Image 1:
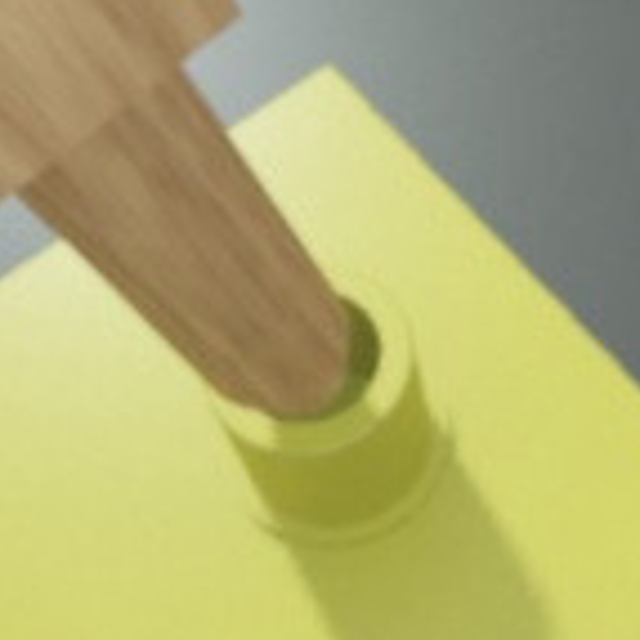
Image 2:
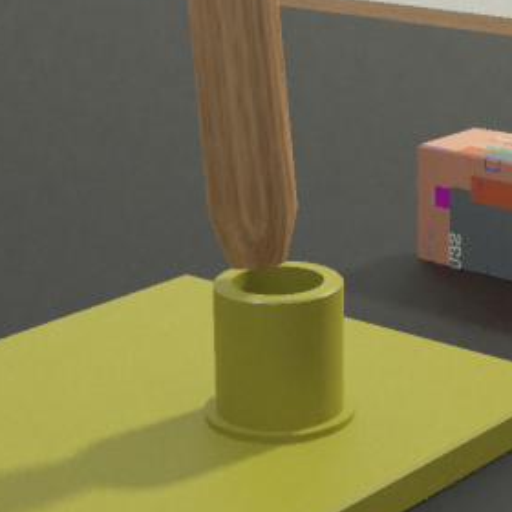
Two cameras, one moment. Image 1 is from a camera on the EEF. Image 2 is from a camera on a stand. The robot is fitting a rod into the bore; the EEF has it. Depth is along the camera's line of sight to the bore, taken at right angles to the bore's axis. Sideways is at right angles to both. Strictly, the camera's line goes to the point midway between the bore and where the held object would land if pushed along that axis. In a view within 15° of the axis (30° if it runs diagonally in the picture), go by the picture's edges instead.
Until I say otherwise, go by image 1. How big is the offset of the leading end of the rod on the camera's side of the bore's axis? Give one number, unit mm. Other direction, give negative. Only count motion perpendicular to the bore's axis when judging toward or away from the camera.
3.3
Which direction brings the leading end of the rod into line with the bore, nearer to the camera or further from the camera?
further
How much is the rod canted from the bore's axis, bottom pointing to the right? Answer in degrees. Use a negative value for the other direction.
8
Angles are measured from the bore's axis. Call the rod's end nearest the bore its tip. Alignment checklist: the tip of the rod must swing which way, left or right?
left
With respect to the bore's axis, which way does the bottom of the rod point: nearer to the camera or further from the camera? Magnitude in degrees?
0°
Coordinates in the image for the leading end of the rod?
x=300, y=371
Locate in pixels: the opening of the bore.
x=306, y=354
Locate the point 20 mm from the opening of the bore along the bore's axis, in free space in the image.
x=272, y=263
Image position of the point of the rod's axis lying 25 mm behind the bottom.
x=215, y=268
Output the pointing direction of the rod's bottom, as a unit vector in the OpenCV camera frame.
[0.12, 0.39, 0.91]
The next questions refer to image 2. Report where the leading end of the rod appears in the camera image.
x=257, y=263
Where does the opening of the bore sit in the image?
x=278, y=280
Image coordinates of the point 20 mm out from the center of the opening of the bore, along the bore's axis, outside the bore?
x=276, y=168
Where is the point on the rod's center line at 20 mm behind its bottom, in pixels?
x=247, y=149
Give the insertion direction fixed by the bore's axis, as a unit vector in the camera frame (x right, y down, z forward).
[0.00, 0.98, 0.22]
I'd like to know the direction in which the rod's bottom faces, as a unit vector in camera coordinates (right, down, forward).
[0.08, 0.99, 0.10]
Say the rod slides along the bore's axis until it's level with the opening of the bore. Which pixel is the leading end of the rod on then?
x=258, y=282
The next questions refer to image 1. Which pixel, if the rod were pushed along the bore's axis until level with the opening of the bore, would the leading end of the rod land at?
x=305, y=384
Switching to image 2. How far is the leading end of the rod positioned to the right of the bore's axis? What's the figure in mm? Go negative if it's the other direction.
-3.4
